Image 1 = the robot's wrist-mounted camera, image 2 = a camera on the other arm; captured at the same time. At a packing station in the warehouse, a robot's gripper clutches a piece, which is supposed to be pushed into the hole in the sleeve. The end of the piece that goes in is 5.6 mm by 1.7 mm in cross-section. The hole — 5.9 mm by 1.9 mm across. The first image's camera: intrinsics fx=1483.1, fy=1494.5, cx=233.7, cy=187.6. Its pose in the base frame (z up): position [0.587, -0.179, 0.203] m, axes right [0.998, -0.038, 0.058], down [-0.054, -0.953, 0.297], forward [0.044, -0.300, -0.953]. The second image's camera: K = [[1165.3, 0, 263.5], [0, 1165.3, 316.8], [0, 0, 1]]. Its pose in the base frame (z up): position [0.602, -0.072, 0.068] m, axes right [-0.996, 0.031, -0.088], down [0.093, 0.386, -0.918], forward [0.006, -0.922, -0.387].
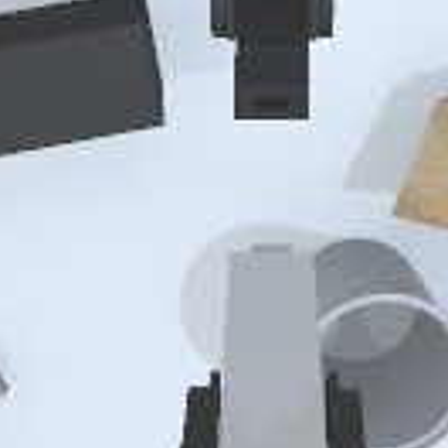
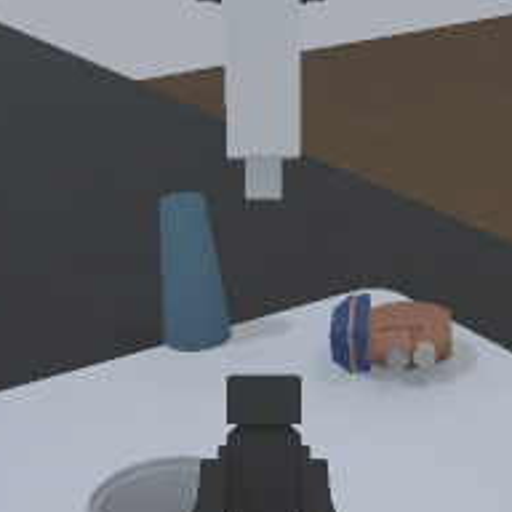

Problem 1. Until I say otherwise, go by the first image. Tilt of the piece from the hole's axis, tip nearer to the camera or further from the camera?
further
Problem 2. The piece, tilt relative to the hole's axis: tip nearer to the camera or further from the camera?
further
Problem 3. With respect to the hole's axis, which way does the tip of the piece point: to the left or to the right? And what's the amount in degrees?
0 degrees
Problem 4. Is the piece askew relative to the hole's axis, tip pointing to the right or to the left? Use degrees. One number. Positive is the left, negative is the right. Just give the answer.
0
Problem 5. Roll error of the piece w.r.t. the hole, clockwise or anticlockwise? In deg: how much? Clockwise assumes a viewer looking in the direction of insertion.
Hard to tell from this view: somewhere between 11 degrees clockwise and 17 degrees anticlockwise. I'd look again from closer, or from another side.
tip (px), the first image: (270, 248)
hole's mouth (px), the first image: (271, 104)
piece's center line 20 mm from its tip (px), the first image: (271, 345)
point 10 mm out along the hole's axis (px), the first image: (271, 151)
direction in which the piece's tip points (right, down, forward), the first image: [0.02, -0.56, 0.83]
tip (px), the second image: (263, 198)
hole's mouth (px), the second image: (264, 375)
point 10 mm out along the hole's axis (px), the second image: (264, 311)
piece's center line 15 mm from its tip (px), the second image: (262, 101)
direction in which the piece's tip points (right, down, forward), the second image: [0.01, 0.99, 0.10]
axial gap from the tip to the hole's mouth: 0.0279 m
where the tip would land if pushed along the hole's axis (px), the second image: (263, 376)
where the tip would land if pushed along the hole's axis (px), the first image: (271, 110)
